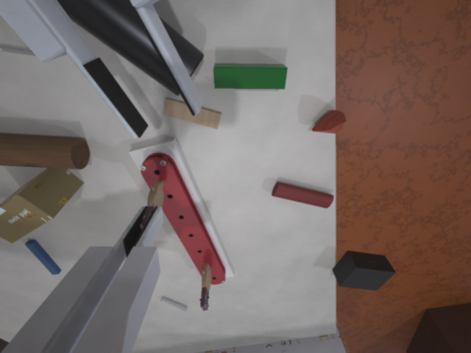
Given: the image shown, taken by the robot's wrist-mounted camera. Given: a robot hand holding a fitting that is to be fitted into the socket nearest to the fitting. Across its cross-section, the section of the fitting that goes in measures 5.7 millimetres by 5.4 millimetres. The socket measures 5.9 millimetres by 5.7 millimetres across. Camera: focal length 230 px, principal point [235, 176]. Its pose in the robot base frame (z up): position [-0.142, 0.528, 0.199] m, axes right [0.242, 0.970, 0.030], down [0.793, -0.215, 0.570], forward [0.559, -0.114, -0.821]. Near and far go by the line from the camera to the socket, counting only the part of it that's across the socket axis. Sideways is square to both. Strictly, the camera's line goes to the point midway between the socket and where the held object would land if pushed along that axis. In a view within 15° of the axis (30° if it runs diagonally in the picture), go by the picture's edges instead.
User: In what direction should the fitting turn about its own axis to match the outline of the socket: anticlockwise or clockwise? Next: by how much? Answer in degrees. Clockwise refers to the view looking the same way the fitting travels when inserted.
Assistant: Hard to tell from this view: somewhere between 28° clockwise and 19° anticlockwise. I'd look again from closer, or from another side.
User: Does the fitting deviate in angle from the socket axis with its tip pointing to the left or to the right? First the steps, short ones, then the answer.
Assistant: Tip at [161, 182]
30 mm back along its center line: [154, 202]
If it were straight, that would be at [152, 203]
The difference has a component of 1.7 px to the right
At about 1.24 px/mm, that's 1.7 / 1.24 = 1.4 mm
Its rear end leans asin(1.4 / 30) = 3° that way, so its tip points to the left
Answer: Left
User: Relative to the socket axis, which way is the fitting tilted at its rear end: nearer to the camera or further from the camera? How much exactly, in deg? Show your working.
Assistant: Tip at [161, 182]
30 mm back along its center line: [154, 202]
If it were straight, that would be at [152, 203]
The difference has a component of 0.9 px nearer to the camera
At about 0.88 px/mm, that's 0.9 / 0.88 = 1.0 mm
Its rear end leans asin(1.0 / 30) = 2° that way, so its tip points further from the camera
Answer: Nearer, 2°
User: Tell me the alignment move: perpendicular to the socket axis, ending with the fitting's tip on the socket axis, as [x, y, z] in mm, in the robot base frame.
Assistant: [-10.4, 0.0, 0.0]
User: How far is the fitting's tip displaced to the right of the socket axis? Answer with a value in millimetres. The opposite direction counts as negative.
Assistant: 7.0
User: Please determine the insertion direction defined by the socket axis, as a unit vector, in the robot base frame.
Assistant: [0.00, 0.00, -1.00]
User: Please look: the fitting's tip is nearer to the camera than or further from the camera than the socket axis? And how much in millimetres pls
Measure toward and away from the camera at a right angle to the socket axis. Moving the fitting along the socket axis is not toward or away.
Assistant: Further, 7.7 mm
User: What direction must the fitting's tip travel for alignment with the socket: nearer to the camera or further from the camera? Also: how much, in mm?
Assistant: Nearer, 7.7 mm
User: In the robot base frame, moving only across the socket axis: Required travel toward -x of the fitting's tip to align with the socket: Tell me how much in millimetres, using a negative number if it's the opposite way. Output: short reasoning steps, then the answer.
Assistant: Move to the right ≈ -7.0 mm, along [0.67, 0.74, 0.00]
Move further from the camera ≈ -7.7 mm, along [0.74, -0.67, 0.00]
x: -7.0 × 0.67 + -7.7 × 0.74 = -10.4 mm
Answer: 10.4
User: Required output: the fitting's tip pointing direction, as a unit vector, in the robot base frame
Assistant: [-0.01, -0.05, -1.00]
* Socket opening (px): [156, 172]
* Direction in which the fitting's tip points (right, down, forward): [-0.08, -0.56, 0.82]
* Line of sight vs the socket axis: 37°
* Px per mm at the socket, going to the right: 1.1
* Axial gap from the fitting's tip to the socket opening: 1.5 mm
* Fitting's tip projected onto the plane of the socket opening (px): [161, 181]
